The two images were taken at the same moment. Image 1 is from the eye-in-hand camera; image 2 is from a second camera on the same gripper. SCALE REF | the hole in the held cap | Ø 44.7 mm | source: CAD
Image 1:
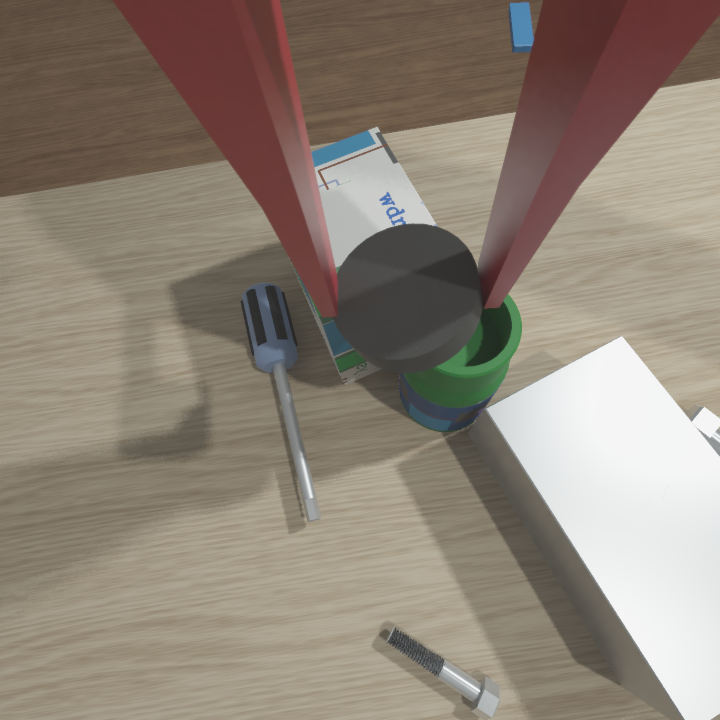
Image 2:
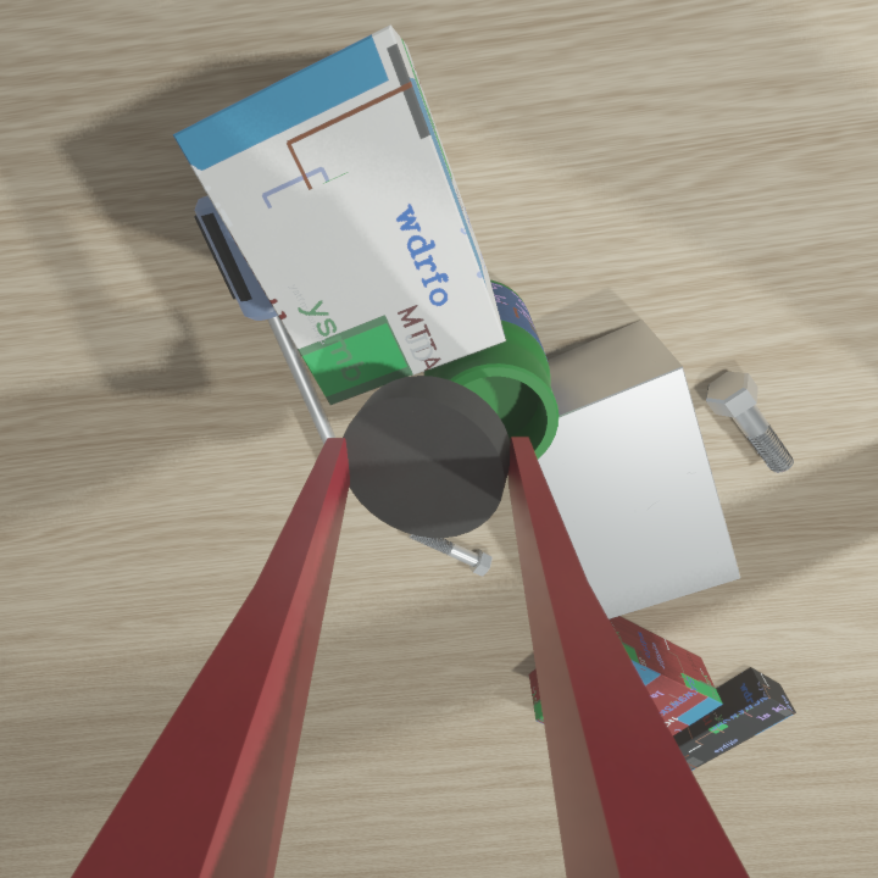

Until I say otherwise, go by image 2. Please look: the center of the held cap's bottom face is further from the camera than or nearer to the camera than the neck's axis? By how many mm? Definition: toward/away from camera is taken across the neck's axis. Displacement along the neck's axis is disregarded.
2 mm nearer

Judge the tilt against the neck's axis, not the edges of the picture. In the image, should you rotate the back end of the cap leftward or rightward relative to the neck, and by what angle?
Rightward, 14°

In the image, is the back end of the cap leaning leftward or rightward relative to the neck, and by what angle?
Leftward, 14°
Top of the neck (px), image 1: (463, 322)
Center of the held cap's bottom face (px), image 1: (410, 306)
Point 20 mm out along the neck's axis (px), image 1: (471, 295)
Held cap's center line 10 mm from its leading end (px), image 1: (403, 293)
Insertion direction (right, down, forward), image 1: [0.07, 0.36, 0.93]
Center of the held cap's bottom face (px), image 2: (432, 447)
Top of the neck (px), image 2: (493, 425)
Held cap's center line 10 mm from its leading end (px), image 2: (423, 466)
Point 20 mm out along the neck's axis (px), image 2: (498, 459)
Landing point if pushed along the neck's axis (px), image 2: (432, 424)
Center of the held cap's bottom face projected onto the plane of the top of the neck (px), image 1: (409, 324)

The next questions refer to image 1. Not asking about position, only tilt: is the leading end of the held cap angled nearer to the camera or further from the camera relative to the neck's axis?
Further

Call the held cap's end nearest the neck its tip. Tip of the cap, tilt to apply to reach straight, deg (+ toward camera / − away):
4°
